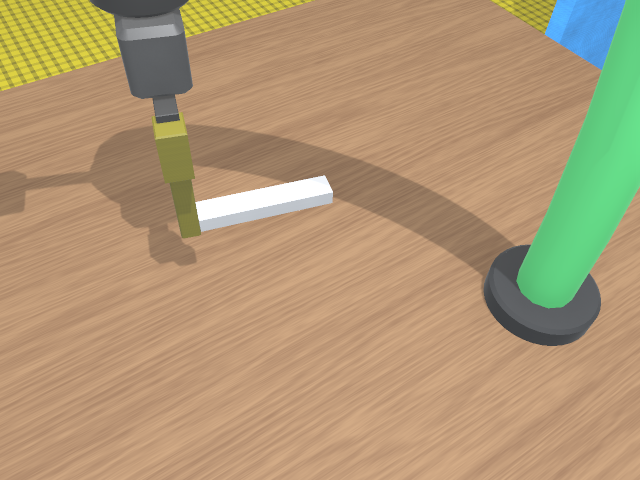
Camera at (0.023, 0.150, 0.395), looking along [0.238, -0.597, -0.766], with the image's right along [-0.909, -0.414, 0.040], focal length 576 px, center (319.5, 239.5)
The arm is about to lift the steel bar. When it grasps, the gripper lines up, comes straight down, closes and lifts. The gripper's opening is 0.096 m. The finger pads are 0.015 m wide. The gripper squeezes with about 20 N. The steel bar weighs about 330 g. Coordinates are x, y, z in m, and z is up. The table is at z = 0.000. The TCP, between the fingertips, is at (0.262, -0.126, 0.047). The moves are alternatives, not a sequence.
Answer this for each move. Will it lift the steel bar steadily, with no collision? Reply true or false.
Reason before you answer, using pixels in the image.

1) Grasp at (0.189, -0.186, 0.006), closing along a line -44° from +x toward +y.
Open fingertips: (273, 165) and (308, 235)
Their height above the table: 0.006 m
Way in: clear.
The fingers overlap it by 0.008 m from their tips.
Width at the pads: 0.023 m
Once gripped, the pads press on it head-on.
Weight: about 330 g
Center of mass: (264, 202), 0.024 m horizontally from the middle of where it's gripped
The pads can hold that.
Answer: true

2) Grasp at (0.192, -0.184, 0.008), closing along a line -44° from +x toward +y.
Open fingertips: (270, 164) and (304, 234)
Their height above the table: 0.008 m
Way in: clear.
The fingers overlap it by 0.007 m from their tips.
Width at the pads: 0.023 m
Once gripped, the pads press on it head-on.
Weight: about 330 g
Center of mass: (264, 202), 0.021 m horizontally from the middle of where it's gripped
The pads can hold that.
Answer: true

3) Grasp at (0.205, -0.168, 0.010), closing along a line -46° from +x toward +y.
Open fingertips: (252, 168) and (281, 240)
Their height above the table: 0.010 m
Way in: clear.
The fingers overlap it by 0.004 m from their tips.
Width at the pads: 0.022 m
Once gripped, the pads press on it head-on.
Weight: about 330 g
Center of mass: (264, 202), 0.001 m horizontally from the middle of where it's gripped
The pads can hold that.
Answer: true
